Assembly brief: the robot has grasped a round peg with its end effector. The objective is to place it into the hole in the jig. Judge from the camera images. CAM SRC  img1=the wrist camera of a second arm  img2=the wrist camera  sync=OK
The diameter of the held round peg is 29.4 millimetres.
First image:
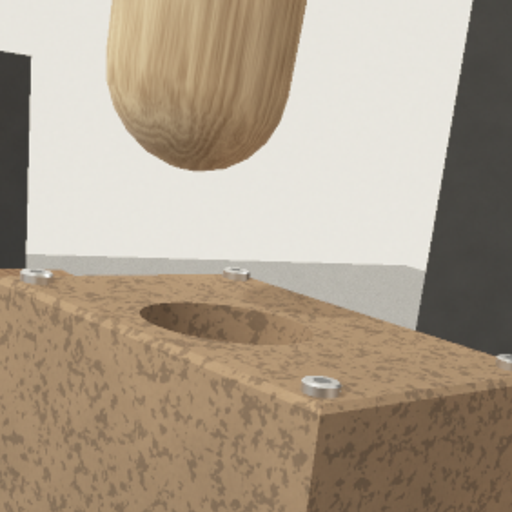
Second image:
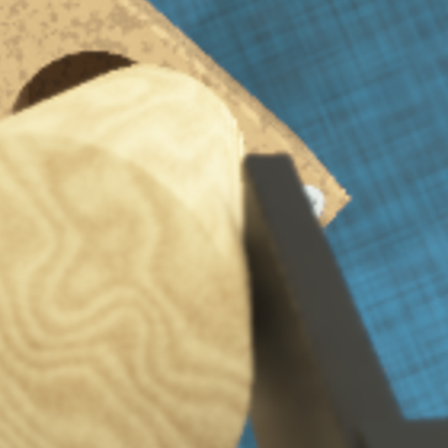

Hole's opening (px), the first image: [227, 322]
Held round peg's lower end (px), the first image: [184, 166]
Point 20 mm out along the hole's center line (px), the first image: [239, 204]
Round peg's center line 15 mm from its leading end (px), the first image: [199, 69]
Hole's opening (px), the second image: [94, 139]
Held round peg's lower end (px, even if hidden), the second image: [152, 156]
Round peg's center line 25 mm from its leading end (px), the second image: [140, 174]
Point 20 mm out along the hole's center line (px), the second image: [91, 157]
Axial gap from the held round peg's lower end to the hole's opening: 24.6 mm
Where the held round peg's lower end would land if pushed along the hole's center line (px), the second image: [149, 134]
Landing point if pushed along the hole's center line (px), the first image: [172, 315]

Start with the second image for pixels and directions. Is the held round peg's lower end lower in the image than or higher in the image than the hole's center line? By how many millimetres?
0.8 mm higher

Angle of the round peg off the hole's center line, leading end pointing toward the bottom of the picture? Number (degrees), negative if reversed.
3
